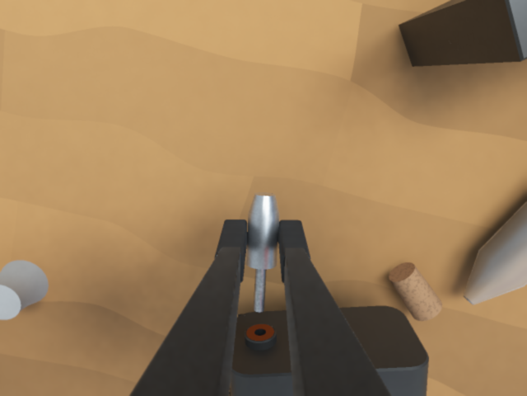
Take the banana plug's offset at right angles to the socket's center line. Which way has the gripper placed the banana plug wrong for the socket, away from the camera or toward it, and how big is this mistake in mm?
Toward the camera, 1.9 mm.
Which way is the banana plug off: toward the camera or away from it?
Toward the camera, 1.9 mm.
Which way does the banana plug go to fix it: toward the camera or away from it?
Away from the camera, 1.9 mm.
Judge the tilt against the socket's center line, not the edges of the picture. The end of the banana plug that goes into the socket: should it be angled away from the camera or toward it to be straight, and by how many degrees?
Away from the camera, 5°
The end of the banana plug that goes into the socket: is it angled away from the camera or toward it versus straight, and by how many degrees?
Toward the camera, 5°
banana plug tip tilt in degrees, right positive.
-6
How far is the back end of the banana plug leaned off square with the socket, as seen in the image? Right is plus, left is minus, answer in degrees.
6°
